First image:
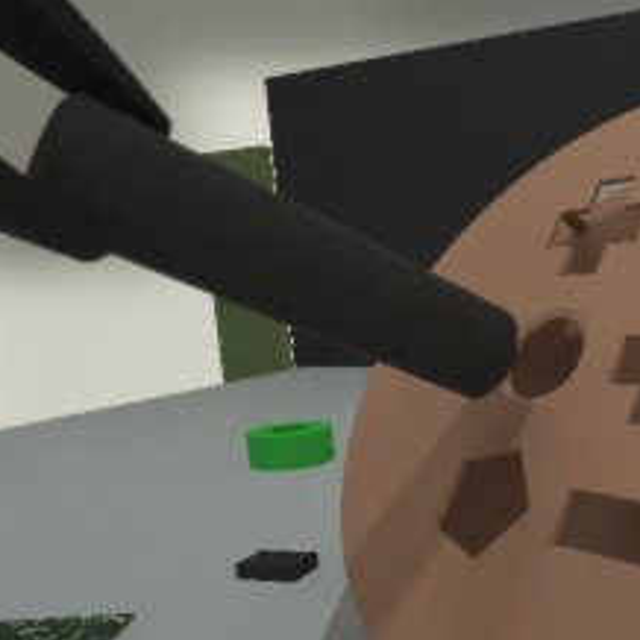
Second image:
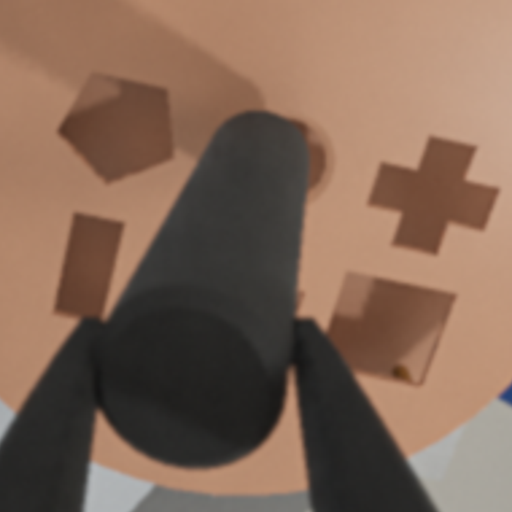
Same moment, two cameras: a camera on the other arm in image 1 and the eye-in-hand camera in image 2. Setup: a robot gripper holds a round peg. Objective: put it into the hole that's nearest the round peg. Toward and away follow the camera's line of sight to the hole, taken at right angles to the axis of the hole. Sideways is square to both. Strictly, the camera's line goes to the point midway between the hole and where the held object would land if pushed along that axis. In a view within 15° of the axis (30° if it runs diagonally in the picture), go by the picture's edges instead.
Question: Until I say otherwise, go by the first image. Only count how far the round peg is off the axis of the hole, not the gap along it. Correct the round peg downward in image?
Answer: No
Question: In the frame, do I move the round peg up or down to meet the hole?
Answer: up
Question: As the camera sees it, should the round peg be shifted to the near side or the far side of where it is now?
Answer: the near side
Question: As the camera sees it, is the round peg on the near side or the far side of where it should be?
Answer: the far side
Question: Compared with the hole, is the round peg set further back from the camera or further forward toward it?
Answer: Further back
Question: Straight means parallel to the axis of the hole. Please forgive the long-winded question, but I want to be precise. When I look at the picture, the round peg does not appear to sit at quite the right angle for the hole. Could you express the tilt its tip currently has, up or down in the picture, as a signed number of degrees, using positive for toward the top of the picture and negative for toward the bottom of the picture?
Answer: +12°
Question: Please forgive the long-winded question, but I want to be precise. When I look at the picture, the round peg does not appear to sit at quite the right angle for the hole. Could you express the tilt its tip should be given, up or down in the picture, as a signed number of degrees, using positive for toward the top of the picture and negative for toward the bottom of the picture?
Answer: -12°
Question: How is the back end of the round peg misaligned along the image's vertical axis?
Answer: Tilted down
